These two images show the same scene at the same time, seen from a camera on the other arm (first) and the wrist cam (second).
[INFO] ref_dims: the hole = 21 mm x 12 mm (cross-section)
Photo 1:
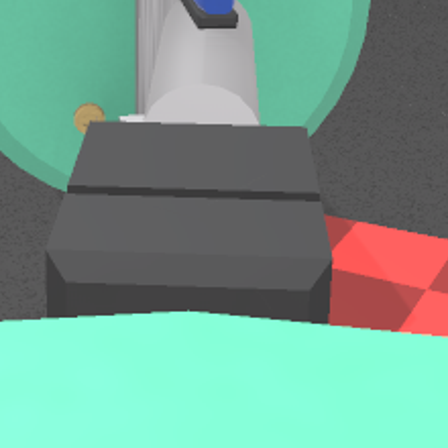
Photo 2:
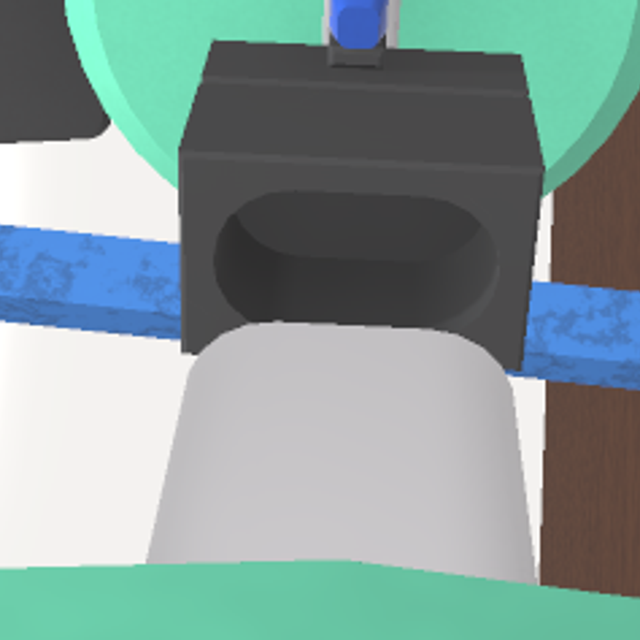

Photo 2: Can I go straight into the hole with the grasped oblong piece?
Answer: Yes. It's lined up and straight, so push it straight in.
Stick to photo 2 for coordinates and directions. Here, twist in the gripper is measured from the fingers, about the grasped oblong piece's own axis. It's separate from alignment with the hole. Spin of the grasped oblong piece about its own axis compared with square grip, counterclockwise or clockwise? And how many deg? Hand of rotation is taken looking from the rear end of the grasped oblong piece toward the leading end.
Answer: 0°
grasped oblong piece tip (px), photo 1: (199, 184)
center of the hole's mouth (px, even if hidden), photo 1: (194, 270)
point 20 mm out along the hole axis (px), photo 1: (200, 175)
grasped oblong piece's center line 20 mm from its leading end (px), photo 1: (203, 115)
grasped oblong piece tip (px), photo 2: (349, 405)
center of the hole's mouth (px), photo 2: (355, 267)
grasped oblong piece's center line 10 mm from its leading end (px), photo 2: (344, 507)
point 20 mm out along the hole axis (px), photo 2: (347, 427)
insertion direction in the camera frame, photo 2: [0.04, -0.48, 0.88]
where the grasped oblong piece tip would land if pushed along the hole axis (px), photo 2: (355, 267)
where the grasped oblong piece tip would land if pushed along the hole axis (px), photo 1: (194, 270)
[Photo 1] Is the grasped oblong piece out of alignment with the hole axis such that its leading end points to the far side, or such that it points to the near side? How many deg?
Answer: 0°
